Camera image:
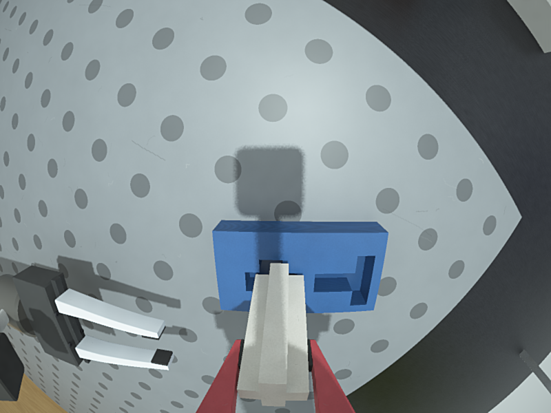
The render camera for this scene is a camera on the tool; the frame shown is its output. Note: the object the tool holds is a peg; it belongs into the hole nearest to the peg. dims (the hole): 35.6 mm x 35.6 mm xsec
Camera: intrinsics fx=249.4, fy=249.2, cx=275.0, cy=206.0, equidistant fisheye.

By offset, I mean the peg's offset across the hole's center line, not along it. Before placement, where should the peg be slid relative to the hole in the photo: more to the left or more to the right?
It should be slid more to the left.
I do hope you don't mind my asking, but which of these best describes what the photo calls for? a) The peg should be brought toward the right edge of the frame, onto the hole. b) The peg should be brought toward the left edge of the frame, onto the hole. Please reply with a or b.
b
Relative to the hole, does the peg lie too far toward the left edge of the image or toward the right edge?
It lies too far toward the right edge.
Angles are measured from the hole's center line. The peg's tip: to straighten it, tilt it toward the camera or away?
Away, by 12°.
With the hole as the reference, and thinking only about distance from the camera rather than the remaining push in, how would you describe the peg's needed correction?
Further from the camera
